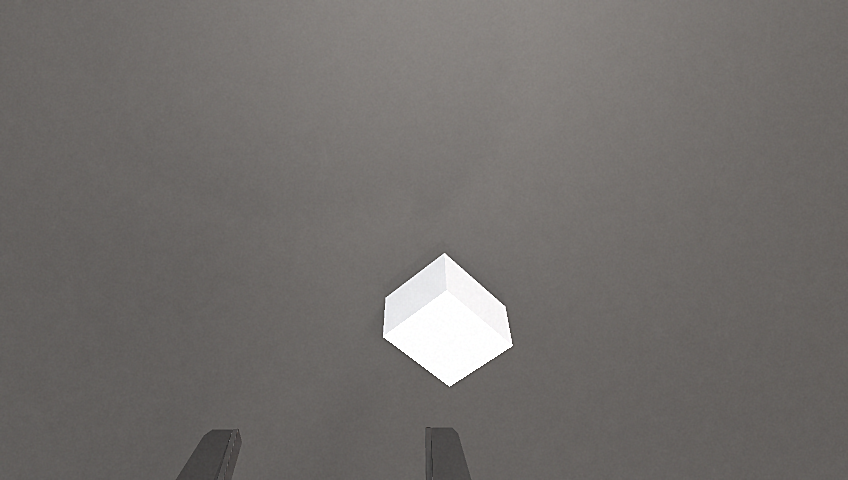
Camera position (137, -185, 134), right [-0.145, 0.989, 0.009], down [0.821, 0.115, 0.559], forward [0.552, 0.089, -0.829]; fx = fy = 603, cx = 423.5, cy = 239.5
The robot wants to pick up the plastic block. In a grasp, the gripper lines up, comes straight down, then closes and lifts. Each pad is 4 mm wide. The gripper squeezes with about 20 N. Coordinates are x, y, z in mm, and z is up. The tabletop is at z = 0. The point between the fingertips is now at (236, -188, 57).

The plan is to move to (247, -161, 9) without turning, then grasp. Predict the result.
It's held firmly, and lifts cleanly.

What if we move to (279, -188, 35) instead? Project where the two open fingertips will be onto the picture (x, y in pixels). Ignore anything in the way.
(265, 469) and (400, 467)

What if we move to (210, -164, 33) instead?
(382, 268) and (554, 266)
